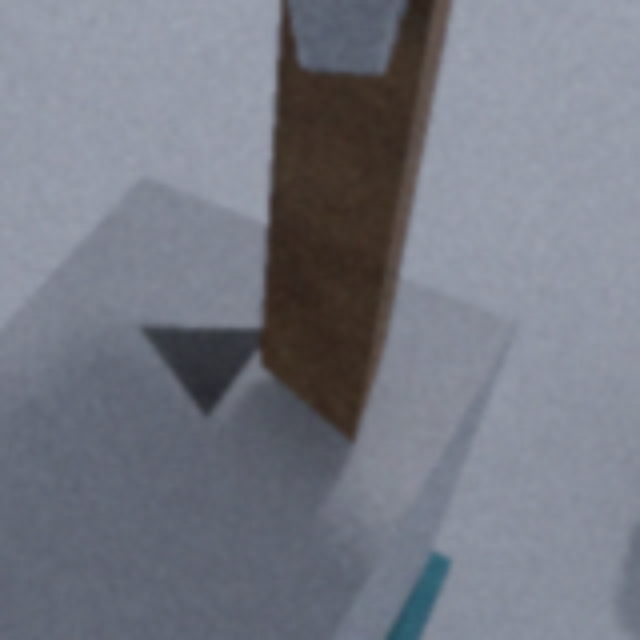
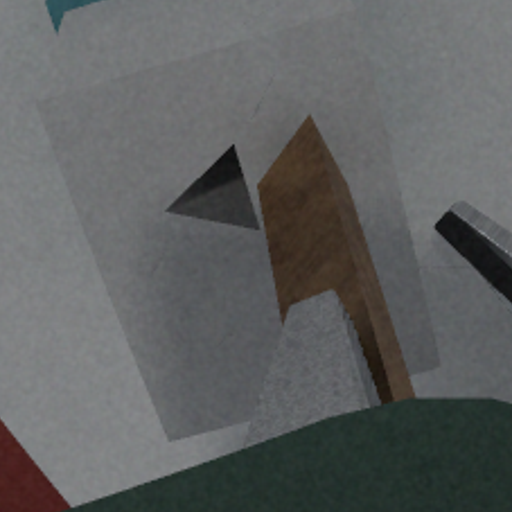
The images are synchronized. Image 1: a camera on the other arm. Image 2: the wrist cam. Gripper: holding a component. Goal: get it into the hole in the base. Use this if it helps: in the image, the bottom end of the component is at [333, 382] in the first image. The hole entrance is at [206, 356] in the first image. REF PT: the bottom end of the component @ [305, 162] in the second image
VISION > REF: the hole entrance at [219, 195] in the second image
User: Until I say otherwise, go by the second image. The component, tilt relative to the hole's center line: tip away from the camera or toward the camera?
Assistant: toward
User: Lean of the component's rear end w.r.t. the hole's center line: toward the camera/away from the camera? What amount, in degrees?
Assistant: away, 6°
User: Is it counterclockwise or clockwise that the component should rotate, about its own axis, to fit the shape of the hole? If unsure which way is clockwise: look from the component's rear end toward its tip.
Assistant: clockwise
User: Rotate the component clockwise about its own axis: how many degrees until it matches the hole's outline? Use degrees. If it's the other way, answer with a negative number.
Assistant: 12
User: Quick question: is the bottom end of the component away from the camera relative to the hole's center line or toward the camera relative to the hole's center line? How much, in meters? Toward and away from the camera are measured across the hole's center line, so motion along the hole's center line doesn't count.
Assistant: toward, 0.0033 m
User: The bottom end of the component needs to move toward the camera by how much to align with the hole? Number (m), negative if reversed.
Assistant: -0.0033
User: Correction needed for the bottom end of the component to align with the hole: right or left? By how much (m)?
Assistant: left, 0.0131 m
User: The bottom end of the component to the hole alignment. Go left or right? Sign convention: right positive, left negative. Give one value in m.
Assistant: -0.0131
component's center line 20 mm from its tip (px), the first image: [352, 246]
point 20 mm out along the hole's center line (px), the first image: [219, 211]
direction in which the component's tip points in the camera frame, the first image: [0.10, 0.56, 0.82]
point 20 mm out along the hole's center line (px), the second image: [227, 261]
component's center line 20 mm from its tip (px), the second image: [325, 237]
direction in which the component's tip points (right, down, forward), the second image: [-0.11, -0.49, 0.87]
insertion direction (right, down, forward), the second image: [-0.10, -0.40, 0.91]
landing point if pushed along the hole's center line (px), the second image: [303, 157]
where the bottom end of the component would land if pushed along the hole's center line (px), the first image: [330, 393]
